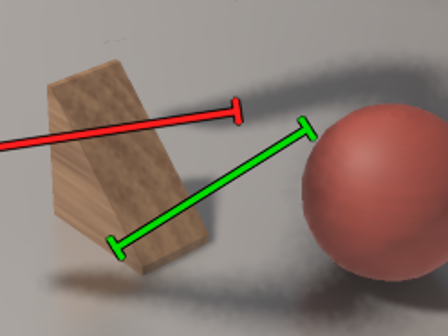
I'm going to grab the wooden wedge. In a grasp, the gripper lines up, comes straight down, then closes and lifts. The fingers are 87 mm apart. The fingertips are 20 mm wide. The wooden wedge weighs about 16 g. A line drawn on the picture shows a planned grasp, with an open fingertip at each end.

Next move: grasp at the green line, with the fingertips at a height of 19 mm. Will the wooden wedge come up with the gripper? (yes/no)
no
